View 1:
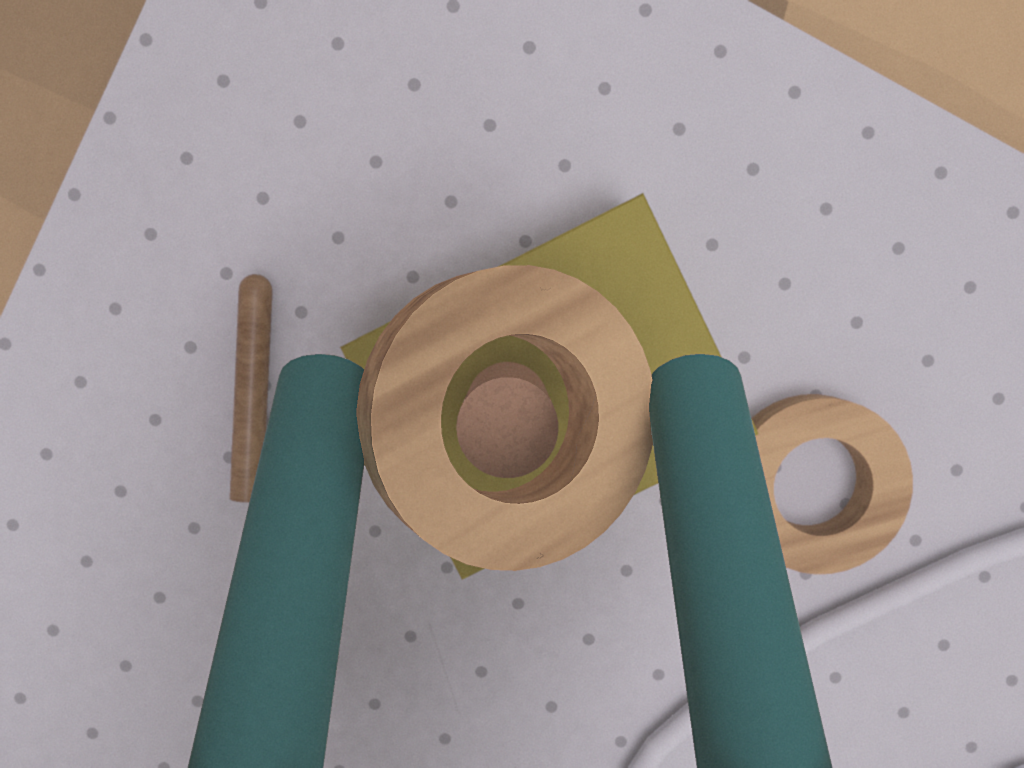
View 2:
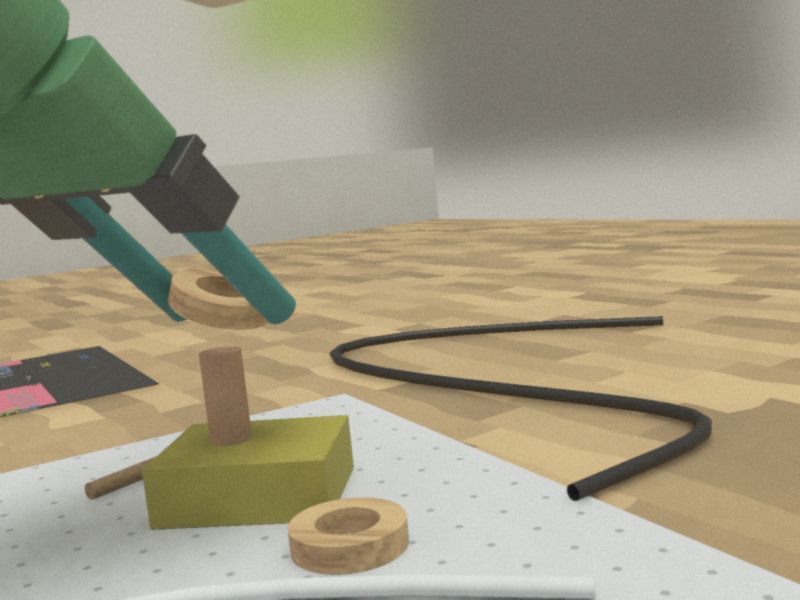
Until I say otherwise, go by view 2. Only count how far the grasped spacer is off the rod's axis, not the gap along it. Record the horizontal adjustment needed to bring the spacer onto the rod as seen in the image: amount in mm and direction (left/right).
2.2 mm left
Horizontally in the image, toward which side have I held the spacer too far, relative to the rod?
The right.
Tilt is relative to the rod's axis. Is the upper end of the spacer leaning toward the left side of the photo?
No
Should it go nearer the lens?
Yes
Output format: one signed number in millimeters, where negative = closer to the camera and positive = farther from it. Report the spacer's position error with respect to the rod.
4.1
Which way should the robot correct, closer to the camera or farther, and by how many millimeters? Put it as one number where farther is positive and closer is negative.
-4.1 mm
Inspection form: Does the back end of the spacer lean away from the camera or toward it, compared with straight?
The back end leans 14° toward the camera.
